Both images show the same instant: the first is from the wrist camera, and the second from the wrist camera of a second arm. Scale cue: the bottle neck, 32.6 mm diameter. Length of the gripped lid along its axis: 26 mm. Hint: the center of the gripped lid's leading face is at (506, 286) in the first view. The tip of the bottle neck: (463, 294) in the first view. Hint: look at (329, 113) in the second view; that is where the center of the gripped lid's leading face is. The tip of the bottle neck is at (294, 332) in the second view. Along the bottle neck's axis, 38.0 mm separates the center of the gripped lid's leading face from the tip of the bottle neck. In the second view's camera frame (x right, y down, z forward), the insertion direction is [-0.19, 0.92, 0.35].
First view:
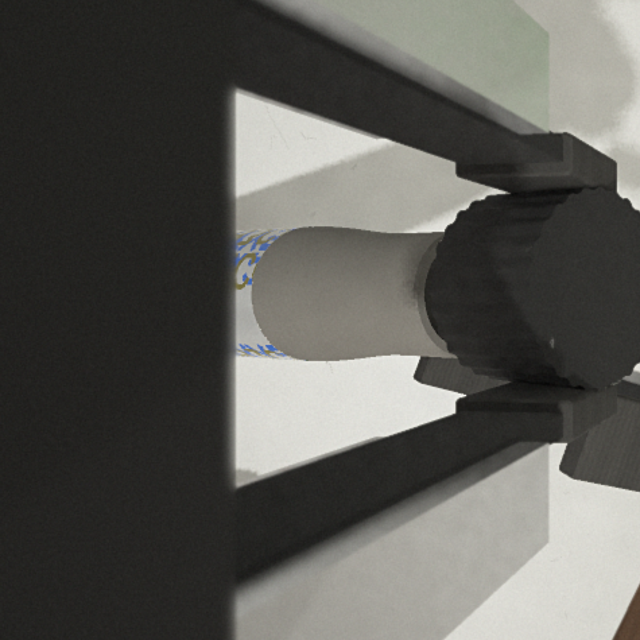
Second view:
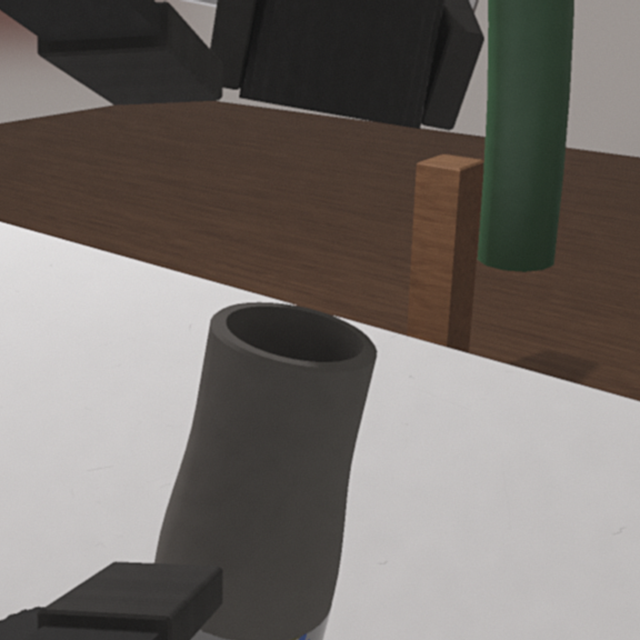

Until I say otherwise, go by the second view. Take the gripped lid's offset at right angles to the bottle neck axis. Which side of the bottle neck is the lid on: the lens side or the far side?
the far side
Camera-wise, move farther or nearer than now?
Nearer
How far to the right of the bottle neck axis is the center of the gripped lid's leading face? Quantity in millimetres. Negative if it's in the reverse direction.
-2
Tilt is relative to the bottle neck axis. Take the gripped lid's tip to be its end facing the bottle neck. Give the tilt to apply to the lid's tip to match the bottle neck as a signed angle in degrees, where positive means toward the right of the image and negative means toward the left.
-2°
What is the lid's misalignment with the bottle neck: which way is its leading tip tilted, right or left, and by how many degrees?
Right, 2 degrees
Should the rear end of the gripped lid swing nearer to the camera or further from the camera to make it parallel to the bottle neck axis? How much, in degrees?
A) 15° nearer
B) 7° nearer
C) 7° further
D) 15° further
B
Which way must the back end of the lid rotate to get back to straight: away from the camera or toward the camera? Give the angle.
Toward the camera, 7°
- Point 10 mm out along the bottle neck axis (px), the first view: (493, 294)
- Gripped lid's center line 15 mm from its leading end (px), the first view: (560, 288)
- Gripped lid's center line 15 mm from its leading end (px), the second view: (342, 37)
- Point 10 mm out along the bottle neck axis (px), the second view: (305, 283)
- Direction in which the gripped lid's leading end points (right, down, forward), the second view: [-0.16, 0.96, 0.24]
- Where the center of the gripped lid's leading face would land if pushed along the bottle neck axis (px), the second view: (294, 286)
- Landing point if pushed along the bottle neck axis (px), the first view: (375, 286)
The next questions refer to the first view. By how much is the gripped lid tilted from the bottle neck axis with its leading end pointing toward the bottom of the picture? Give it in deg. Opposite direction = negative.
-1
